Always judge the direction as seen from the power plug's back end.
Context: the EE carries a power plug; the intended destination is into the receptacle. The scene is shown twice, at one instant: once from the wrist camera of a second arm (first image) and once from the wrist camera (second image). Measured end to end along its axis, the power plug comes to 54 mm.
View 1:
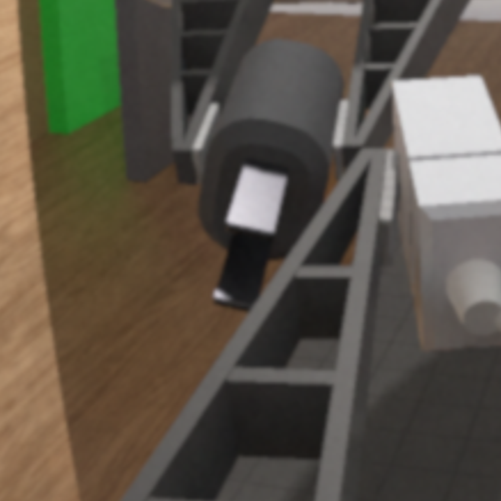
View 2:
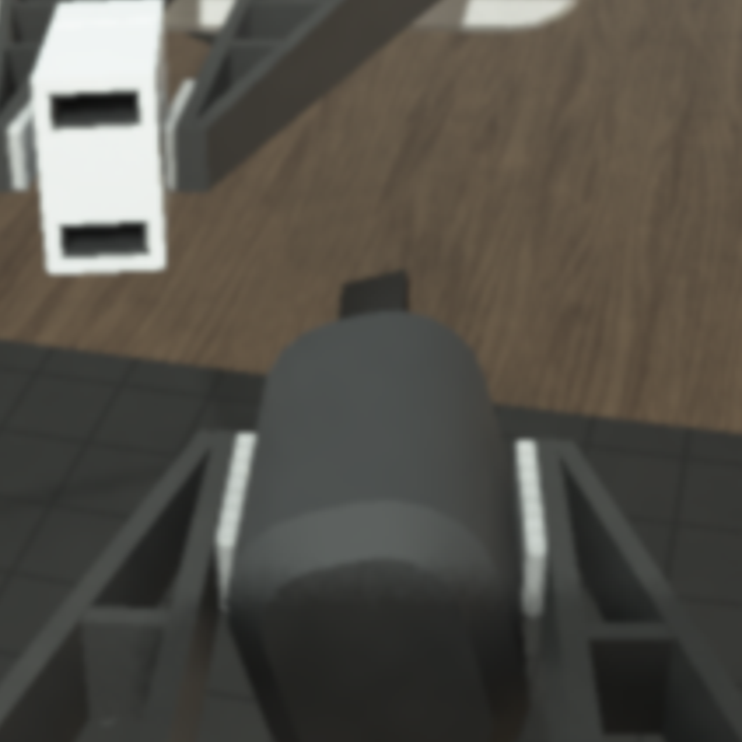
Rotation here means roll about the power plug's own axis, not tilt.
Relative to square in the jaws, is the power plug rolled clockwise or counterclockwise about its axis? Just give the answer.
Counterclockwise
